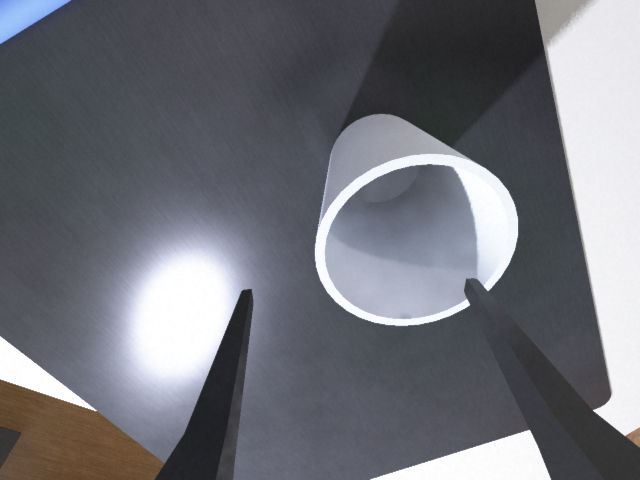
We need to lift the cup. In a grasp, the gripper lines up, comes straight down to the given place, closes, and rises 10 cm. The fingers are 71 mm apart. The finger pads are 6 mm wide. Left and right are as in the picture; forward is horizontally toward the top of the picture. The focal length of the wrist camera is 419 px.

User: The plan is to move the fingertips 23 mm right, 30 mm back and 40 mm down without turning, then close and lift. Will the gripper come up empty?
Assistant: Yes.
